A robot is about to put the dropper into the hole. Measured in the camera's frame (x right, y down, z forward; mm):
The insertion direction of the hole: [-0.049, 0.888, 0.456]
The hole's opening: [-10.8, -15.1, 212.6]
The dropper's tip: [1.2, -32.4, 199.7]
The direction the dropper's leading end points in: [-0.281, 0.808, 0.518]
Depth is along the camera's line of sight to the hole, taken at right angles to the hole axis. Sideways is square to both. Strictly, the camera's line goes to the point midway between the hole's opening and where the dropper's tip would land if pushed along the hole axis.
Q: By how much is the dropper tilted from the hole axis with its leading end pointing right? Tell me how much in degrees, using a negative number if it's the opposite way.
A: -13
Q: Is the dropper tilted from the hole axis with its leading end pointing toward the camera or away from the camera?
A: Away
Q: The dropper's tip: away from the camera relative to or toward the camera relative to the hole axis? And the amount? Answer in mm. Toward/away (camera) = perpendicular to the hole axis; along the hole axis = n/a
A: Toward, 3.7 mm
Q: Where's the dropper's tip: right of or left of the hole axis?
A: Right
